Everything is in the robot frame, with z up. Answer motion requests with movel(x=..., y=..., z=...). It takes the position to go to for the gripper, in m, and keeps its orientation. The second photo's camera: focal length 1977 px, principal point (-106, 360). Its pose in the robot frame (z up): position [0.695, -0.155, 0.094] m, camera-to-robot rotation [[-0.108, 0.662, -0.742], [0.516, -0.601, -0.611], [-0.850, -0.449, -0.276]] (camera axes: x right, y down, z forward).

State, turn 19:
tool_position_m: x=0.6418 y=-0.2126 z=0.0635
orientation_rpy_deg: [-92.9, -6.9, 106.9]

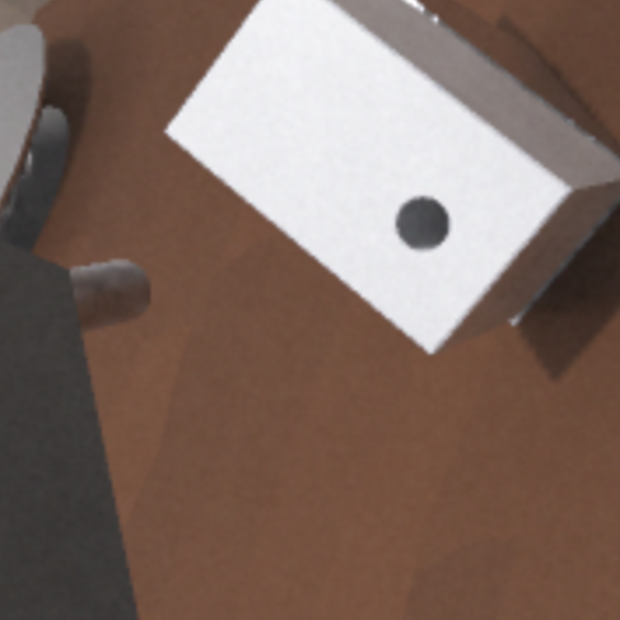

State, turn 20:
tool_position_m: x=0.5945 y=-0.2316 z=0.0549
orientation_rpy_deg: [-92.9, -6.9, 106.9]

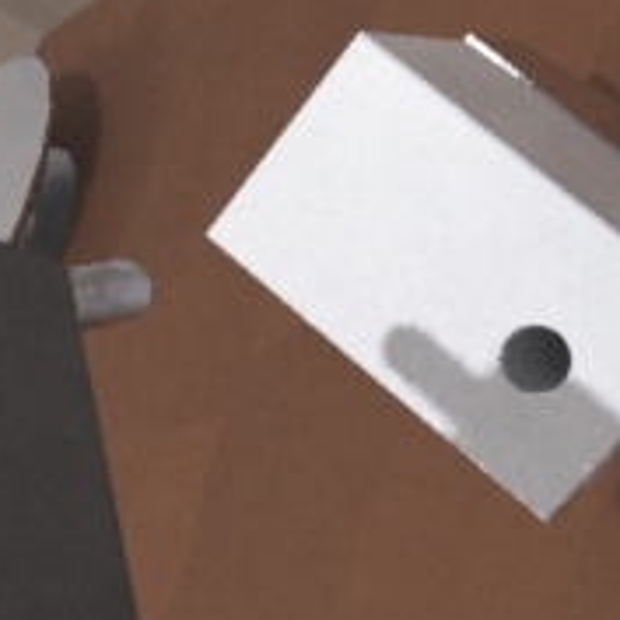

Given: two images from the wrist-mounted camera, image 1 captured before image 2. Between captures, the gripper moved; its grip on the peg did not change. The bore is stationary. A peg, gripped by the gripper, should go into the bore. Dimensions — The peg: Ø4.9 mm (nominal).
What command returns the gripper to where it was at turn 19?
movel(x=0.6418, y=-0.2126, z=0.0635)
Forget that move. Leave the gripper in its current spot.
movel(x=0.5945, y=-0.2316, z=0.0549)
